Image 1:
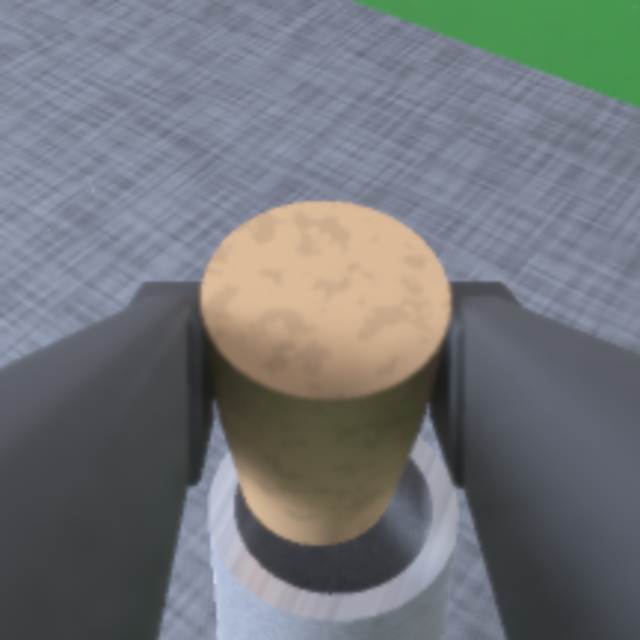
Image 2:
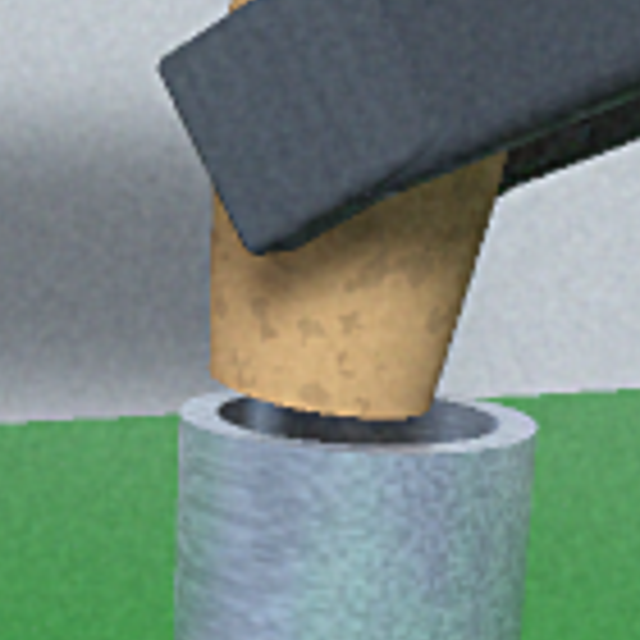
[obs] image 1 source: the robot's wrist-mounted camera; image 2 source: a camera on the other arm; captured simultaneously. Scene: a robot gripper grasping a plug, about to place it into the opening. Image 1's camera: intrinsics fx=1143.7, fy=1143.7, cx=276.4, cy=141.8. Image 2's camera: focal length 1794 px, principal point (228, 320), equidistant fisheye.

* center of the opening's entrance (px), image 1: (333, 503)
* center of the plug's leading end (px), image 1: (317, 471)
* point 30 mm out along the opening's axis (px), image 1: (336, 349)
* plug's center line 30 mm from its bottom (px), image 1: (323, 338)
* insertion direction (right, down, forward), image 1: [0.01, 0.79, 0.61]
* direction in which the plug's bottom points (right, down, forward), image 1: [0.00, 0.71, 0.70]
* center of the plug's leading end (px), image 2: (320, 387)
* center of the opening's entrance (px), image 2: (358, 415)
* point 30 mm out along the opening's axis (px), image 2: (373, 92)
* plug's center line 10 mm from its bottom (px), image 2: (337, 281)
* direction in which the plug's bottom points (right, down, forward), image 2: [-0.15, 0.97, 0.18]
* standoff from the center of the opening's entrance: 2.7 mm
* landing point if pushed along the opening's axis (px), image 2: (319, 415)
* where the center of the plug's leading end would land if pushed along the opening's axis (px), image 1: (317, 483)
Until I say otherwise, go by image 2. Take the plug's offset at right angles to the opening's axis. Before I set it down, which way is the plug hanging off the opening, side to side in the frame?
Left
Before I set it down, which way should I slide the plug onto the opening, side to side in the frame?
Right
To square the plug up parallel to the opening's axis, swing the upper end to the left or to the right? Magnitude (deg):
left, 7 degrees
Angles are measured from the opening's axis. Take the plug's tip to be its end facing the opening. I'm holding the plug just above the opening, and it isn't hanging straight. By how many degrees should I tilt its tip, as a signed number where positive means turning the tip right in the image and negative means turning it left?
7°
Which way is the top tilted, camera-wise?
Toward the camera.
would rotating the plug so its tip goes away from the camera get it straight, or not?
no
